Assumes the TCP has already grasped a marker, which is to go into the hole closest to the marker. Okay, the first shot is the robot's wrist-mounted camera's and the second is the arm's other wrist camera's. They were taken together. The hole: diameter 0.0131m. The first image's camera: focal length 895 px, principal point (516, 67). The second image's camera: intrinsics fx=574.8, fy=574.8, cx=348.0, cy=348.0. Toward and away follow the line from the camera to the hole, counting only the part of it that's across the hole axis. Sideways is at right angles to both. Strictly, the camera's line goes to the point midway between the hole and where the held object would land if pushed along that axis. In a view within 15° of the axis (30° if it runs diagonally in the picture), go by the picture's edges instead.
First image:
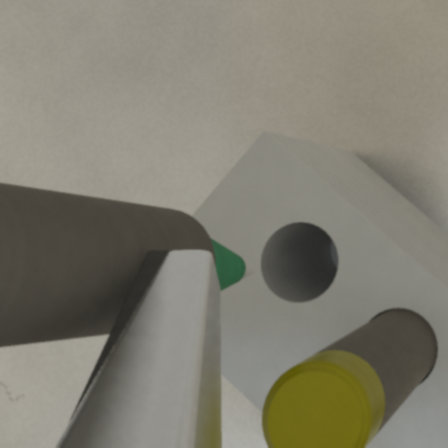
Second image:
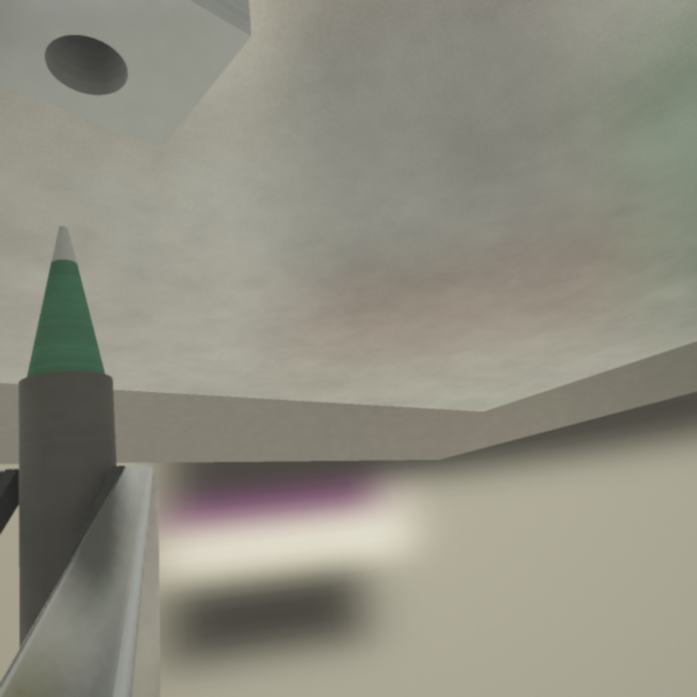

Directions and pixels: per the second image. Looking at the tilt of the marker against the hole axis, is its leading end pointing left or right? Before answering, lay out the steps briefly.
Leading end at (63, 227)
30 mm back along its center line: (68, 418)
If it were straight, that would be at (52, 416)
The difference has a component of 16.2 px right
At about 7.94 px/mm, that's 16.2 / 7.94 = 2.0 mm
Its rear end leans asin(2.0 / 30) = 4° that way, so its leading end points left
Answer: Left

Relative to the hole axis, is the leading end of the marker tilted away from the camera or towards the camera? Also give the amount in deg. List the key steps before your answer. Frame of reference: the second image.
If it were straight, the marker would be seen about 59° from end-on
It's seen about 63° from end-on
Its rear end leans 63 - 59 = 4° away from the camera, so its leading end points towards the camera
Answer: 4° towards

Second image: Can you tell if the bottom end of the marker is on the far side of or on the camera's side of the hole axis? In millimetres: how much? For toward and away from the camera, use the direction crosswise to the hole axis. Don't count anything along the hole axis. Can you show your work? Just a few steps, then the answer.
The second image: leading end at (63, 227), hole at (87, 66)
The first image: leading end at (250, 269), hole at (299, 262)
Let g be the gap along the axis, d the offset away from the second image's camera, and s the offset to the right in the second image
s ≈ -2.2 mm
In the second image it looks 23.7 mm out along the axis: 0.72 g + 0.69 d + 0.01 s = 23.7
In the first image it looks 6.2 mm out along the axis: 0.3 g - 0.56 d + 0.78 s = 6.2
Solving: g = 30.7 mm, d = 2.3 mm
Answer: 2.3 mm to the far side

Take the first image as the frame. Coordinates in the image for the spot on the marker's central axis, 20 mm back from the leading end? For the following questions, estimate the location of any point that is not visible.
(179, 268)

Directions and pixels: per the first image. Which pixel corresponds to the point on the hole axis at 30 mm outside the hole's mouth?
(231, 277)

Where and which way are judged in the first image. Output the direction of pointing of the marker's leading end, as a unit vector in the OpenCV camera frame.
[0.10, 0.22, 0.97]

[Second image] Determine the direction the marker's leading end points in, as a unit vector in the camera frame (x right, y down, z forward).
[-0.15, -0.96, 0.25]

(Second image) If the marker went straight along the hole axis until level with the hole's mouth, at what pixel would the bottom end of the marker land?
(72, 72)

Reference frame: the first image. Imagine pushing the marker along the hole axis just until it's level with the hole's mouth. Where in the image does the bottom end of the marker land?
(316, 255)

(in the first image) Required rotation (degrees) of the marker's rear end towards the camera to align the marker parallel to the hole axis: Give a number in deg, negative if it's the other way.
+1

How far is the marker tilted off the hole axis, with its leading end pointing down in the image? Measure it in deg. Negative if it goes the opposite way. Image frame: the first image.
+5

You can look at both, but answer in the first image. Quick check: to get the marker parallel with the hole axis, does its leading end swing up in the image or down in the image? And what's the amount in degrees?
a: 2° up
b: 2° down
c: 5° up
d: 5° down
c

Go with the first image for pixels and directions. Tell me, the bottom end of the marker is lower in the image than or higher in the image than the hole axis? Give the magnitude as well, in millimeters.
0.5 mm higher
